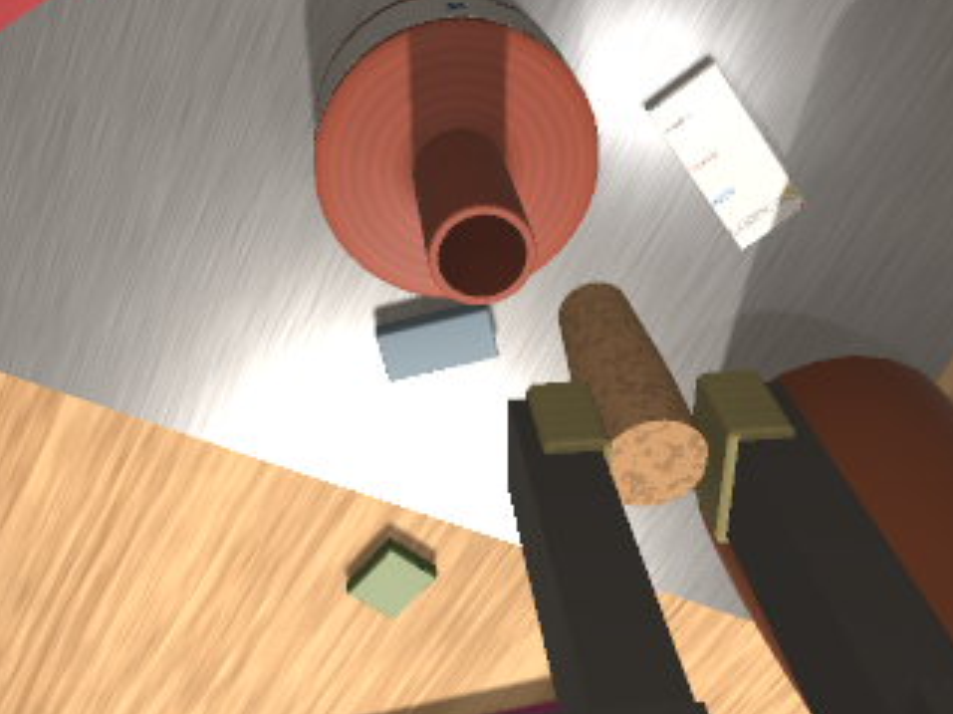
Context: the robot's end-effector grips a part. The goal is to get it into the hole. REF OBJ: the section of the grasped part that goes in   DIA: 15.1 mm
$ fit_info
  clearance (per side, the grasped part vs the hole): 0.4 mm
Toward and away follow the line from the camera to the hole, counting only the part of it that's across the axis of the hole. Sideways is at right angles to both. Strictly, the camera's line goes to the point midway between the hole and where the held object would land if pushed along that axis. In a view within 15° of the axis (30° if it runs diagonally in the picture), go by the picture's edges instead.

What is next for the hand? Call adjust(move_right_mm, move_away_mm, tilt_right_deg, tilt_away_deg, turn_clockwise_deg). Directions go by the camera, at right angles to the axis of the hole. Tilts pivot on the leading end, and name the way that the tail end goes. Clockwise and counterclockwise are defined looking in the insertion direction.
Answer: adjust(-14.6, -11.8, 1, -6, 0)
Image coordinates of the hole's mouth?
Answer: (482, 256)
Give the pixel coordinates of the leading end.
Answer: (593, 312)
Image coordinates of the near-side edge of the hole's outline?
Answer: (467, 217)
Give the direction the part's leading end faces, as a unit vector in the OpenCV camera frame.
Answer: [-0.08, -0.60, 0.79]
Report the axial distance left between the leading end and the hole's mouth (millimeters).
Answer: 11.7
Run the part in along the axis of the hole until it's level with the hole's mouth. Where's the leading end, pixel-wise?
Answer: (580, 283)
